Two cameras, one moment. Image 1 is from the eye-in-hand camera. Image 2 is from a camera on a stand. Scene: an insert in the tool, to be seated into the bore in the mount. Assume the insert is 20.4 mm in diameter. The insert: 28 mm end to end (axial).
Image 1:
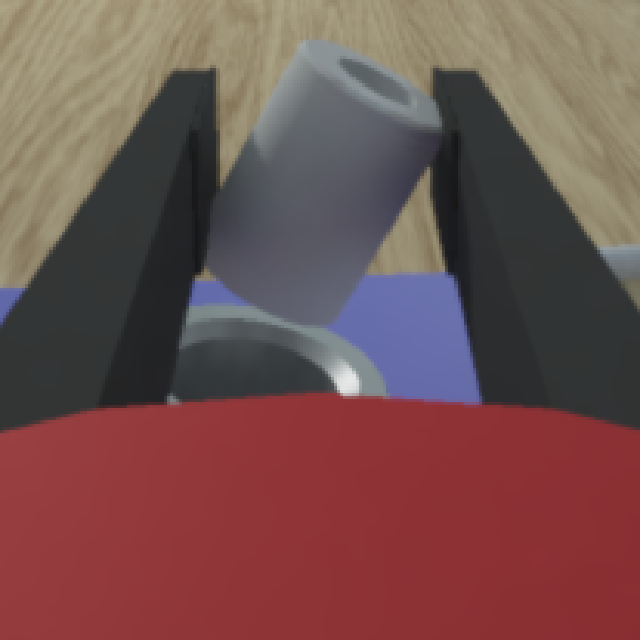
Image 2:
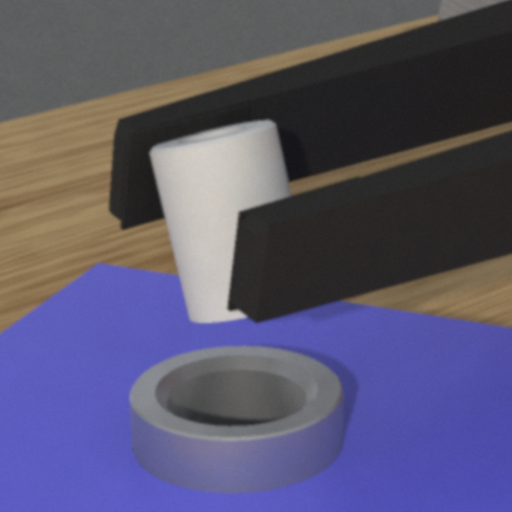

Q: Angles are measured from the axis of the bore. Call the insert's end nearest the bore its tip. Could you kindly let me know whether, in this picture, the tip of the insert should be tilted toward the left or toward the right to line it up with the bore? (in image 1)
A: The tip should be tilted toward the right.
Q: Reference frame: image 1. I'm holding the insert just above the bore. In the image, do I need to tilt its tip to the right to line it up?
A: Yes
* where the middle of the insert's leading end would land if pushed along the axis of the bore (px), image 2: (253, 387)
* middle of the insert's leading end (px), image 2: (251, 304)
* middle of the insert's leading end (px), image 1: (267, 274)
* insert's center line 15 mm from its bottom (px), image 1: (325, 172)
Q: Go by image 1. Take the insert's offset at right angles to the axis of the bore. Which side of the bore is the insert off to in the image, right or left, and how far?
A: Left, 1 mm
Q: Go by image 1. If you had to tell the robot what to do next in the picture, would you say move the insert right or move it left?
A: I'd say move it right.
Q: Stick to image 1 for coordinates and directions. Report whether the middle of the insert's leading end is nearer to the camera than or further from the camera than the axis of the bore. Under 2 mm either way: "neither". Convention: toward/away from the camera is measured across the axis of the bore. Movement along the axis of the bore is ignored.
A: nearer
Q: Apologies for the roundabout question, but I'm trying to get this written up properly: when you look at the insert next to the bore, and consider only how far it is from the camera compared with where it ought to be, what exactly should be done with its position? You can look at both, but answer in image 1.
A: Move it farther from the camera
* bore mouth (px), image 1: (256, 371)
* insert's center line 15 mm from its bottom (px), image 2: (230, 214)
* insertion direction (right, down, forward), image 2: [0.01, 0.89, 0.46]
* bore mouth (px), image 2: (236, 389)
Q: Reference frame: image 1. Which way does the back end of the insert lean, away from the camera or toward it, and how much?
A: Away from the camera, 2 degrees.
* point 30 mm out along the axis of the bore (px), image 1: (301, 154)
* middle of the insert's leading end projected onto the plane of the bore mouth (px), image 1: (245, 379)
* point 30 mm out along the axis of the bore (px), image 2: (230, 218)
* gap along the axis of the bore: 15 mm
